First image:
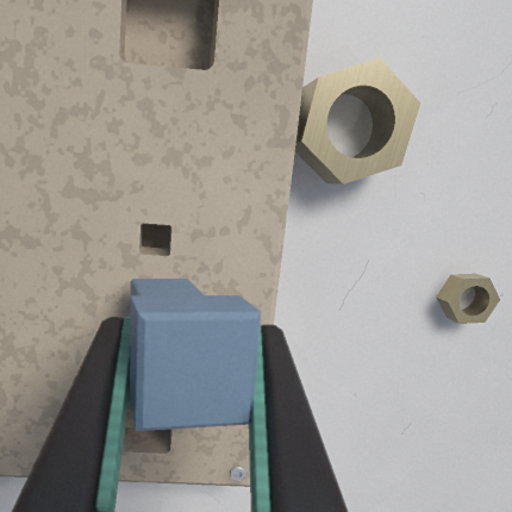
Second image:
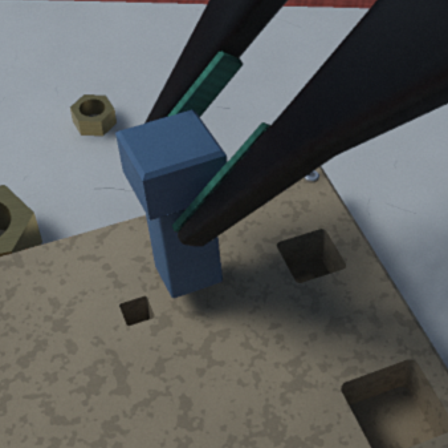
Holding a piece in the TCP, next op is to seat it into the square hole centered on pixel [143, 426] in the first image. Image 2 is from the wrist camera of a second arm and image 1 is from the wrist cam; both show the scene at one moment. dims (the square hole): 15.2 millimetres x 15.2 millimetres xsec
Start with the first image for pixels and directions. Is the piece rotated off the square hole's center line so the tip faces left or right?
Left
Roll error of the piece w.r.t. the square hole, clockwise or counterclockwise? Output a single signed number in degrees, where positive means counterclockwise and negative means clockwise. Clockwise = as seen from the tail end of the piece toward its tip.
2
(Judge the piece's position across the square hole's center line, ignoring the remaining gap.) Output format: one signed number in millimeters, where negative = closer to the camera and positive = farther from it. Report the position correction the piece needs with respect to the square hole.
35
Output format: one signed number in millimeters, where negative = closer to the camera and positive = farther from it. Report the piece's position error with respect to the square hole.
-35
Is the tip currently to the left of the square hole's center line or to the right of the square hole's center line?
Right
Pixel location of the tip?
(159, 307)
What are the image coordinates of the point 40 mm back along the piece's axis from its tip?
(196, 369)
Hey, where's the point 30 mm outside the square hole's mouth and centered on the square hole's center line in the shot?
(138, 495)
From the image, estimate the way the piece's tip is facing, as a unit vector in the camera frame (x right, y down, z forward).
[-0.20, -0.23, 0.95]
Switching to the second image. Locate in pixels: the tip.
(188, 272)
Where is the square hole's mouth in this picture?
(311, 255)
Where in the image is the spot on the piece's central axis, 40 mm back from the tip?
(170, 147)
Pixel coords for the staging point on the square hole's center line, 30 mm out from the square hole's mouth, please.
(319, 180)
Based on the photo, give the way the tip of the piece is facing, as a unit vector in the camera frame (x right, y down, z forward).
[0.04, 0.72, 0.69]
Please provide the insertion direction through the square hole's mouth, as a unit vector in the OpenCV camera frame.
[-0.03, 0.62, 0.79]
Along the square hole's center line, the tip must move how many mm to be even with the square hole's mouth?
7 mm
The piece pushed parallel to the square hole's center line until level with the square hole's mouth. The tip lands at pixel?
(189, 287)
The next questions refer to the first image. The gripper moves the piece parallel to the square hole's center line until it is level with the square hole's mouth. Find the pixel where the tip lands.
(159, 301)
